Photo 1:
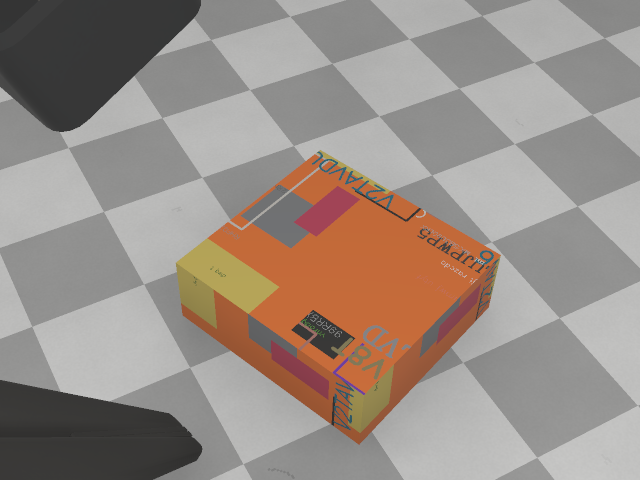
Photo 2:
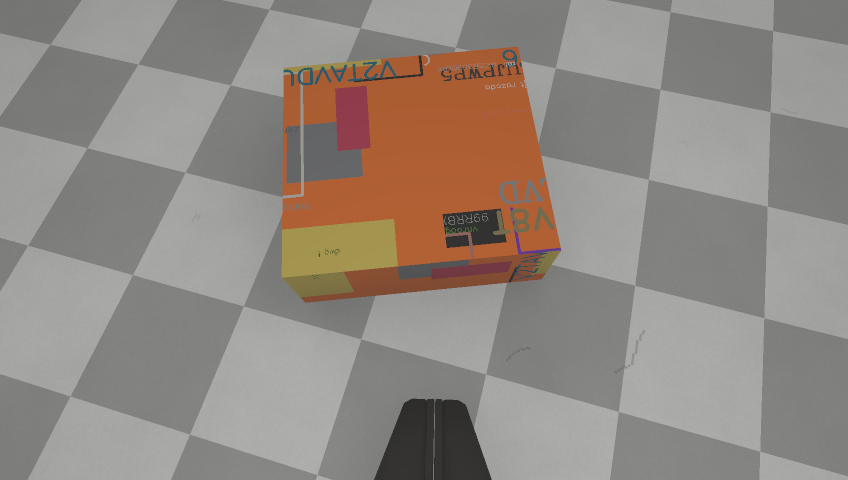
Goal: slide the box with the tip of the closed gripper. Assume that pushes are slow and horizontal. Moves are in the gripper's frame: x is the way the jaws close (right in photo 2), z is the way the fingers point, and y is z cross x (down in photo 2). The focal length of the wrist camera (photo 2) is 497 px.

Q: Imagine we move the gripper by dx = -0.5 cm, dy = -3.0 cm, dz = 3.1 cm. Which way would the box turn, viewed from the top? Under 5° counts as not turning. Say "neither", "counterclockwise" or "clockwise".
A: neither
